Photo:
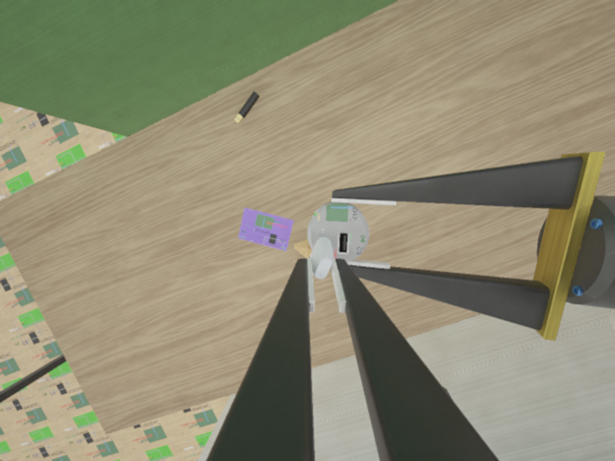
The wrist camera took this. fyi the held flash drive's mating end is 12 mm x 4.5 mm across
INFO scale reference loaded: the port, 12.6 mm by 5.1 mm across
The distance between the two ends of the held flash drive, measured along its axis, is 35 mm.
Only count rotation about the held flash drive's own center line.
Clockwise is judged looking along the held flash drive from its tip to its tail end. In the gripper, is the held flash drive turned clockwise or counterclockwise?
Counterclockwise
